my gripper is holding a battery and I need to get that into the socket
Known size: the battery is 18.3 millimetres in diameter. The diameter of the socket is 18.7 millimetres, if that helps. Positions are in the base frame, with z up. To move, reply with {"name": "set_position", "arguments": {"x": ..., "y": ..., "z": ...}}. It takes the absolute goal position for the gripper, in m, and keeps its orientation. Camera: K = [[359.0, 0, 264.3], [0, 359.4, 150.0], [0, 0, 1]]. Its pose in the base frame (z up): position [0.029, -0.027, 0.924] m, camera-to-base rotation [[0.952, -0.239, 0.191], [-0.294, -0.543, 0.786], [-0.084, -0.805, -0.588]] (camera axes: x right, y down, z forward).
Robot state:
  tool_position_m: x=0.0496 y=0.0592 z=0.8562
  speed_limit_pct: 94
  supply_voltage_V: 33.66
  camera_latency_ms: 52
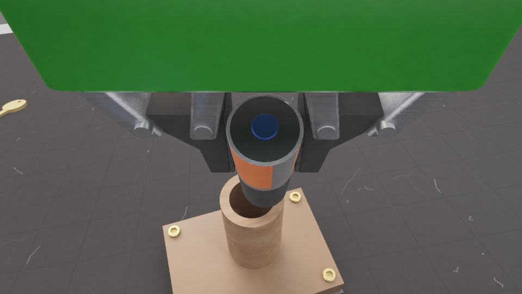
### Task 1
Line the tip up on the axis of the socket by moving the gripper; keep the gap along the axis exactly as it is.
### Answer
{"name": "set_position", "arguments": {"x": 0.0435, "y": 0.0571, "z": 0.8556}}
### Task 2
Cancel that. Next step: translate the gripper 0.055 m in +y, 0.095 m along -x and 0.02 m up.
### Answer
{"name": "set_position", "arguments": {"x": -0.0454, "y": 0.1142, "z": 0.8762}}
